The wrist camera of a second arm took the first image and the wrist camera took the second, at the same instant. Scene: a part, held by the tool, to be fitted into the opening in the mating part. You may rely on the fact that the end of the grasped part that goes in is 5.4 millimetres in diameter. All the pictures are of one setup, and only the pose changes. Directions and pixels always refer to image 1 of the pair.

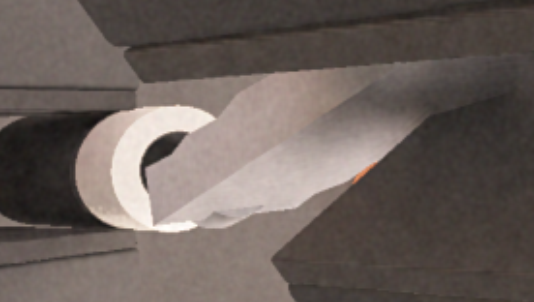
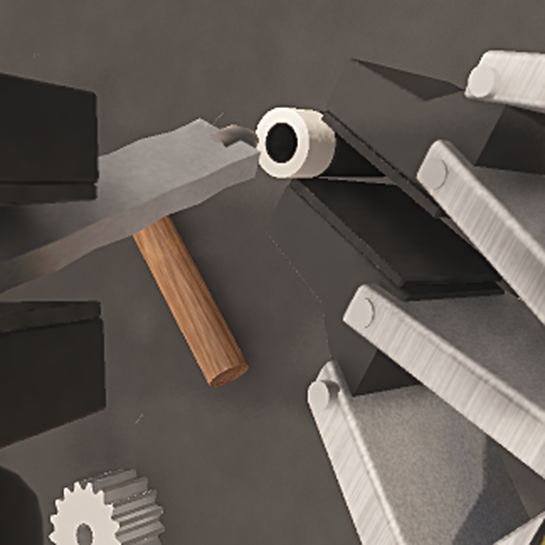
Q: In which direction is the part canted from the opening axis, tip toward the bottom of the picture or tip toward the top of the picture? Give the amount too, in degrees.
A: down, 11.9°
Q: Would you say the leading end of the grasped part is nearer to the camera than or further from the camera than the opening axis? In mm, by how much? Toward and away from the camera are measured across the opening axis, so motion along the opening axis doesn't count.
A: nearer, 3.6 mm

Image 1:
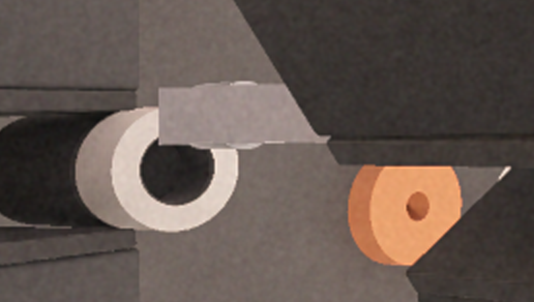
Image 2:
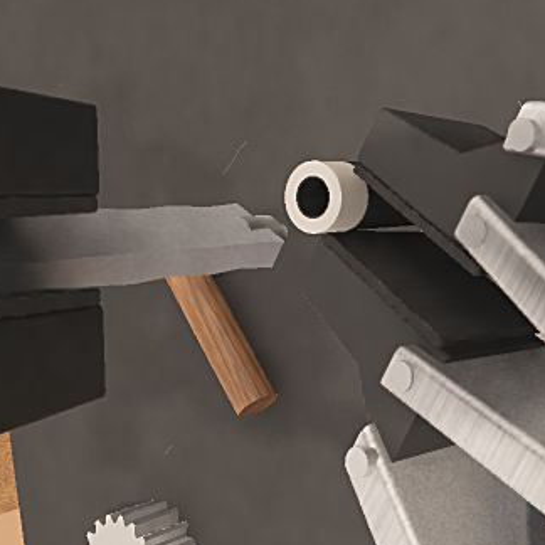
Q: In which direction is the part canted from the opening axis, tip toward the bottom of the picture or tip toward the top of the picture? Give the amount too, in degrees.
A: up, 0.7°
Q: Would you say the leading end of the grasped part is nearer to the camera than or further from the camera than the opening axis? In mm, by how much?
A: nearer, 2.6 mm

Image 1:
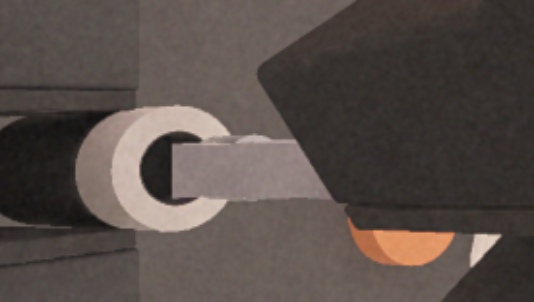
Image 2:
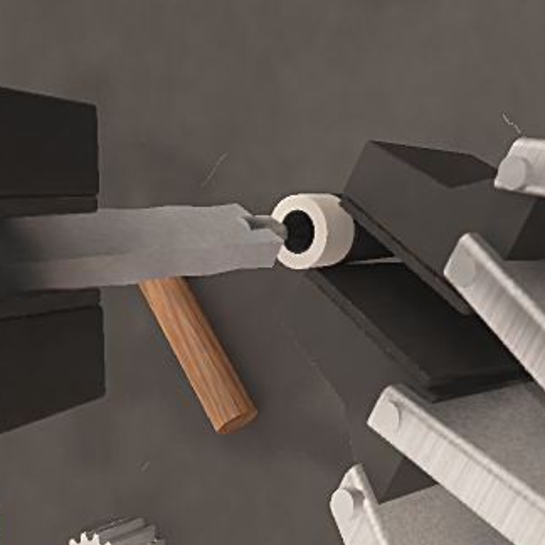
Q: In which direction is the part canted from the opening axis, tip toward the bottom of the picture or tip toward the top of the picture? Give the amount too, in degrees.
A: 0.0°
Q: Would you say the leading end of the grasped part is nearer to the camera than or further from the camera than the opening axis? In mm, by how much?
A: 0.0 mm

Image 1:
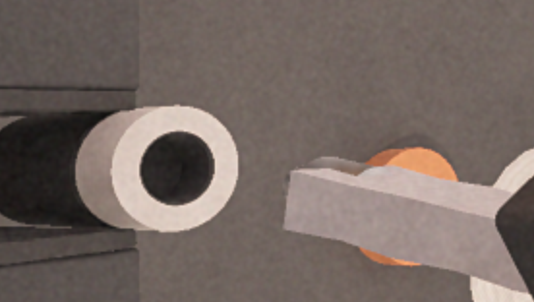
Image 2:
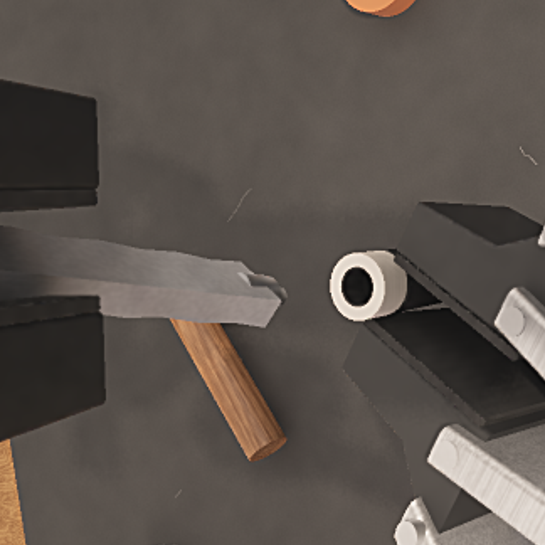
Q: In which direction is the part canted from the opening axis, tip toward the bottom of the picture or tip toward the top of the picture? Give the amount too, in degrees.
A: up, 9.9°
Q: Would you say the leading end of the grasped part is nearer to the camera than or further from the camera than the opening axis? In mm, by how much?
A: nearer, 0.9 mm

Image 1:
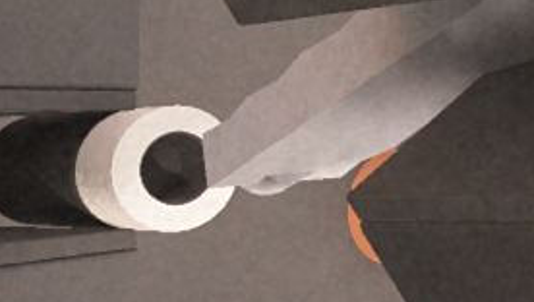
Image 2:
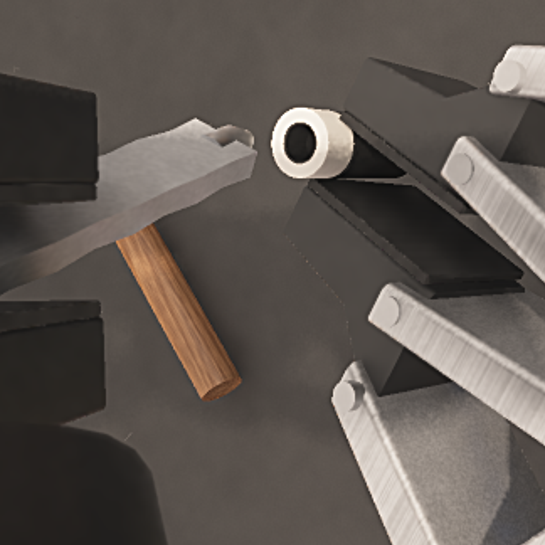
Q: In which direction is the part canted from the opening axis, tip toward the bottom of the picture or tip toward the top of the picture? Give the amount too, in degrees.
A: down, 12.8°
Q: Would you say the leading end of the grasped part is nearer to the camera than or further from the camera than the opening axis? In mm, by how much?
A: further, 0.2 mm
